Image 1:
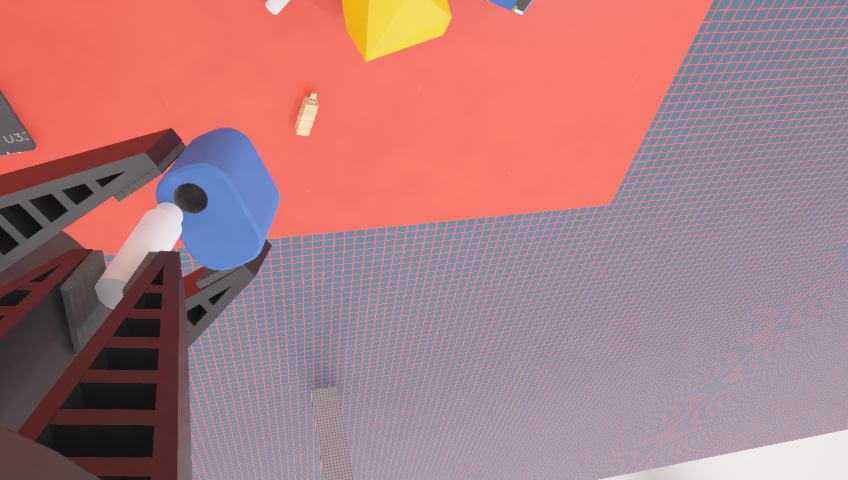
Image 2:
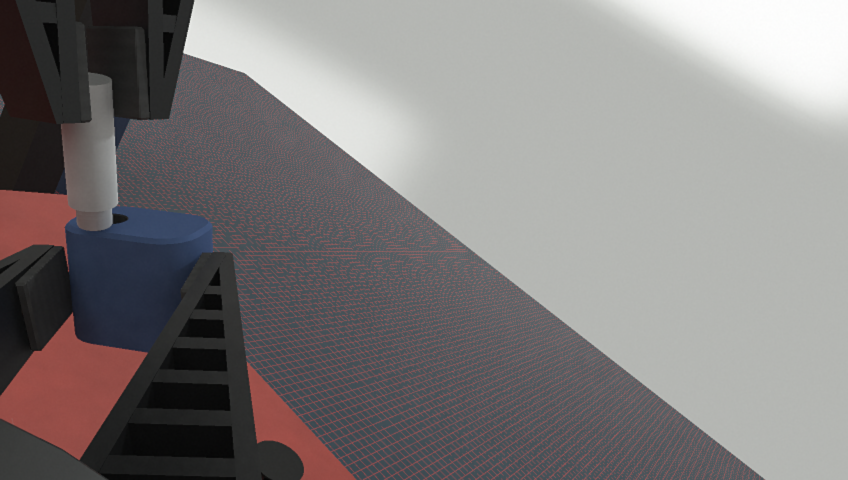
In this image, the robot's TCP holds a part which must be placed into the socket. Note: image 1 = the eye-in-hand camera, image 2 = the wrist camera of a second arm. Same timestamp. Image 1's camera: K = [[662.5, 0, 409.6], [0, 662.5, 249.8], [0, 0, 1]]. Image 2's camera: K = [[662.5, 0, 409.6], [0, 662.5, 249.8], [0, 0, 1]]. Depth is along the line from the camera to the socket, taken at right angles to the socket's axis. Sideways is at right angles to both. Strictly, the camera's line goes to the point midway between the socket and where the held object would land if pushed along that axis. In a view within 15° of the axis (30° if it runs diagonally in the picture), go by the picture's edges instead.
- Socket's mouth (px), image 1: x=190, y=198
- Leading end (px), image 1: x=169, y=213
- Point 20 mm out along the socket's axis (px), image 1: x=165, y=237
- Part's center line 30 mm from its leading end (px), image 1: x=119, y=291
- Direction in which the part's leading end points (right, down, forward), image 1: [0.08, -0.61, 0.79]
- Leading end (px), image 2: x=95, y=224
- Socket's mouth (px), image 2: x=107, y=218
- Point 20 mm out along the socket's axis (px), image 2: x=101, y=129
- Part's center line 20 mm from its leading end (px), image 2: x=88, y=134
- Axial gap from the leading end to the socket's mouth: 1 mm
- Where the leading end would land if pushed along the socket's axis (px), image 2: x=95, y=227
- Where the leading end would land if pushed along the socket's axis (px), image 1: x=171, y=211
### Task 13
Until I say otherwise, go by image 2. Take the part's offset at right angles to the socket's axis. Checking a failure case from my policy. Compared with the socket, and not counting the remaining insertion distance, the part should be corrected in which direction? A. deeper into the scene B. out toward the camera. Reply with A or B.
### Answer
A
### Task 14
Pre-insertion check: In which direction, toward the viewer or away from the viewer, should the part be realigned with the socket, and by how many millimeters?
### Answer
Away from the viewer, 6 mm
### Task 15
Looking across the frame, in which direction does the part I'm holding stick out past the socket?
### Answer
To the left.
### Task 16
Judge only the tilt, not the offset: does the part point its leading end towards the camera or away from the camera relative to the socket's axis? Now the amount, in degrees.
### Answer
Away, 9 deg
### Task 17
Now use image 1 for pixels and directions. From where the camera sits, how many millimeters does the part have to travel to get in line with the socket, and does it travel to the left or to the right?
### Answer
2 mm, to the right
